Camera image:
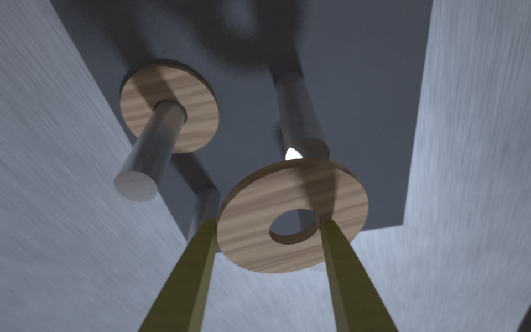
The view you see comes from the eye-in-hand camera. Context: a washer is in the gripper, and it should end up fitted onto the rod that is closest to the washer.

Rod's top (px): (307, 156)
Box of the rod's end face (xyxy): [285, 138, 329, 173]
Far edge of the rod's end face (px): (310, 173)
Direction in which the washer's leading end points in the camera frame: [-0.18, -0.60, 0.78]
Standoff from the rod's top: 0.0150 m
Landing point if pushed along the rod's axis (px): (287, 187)
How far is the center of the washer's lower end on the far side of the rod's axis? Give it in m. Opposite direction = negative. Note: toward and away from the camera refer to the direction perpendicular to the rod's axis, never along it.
0.0122
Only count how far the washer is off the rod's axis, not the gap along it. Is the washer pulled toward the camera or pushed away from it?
pushed
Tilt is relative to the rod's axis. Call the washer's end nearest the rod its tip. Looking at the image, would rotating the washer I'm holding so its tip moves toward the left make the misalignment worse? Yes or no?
Yes
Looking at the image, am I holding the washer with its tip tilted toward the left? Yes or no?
Yes
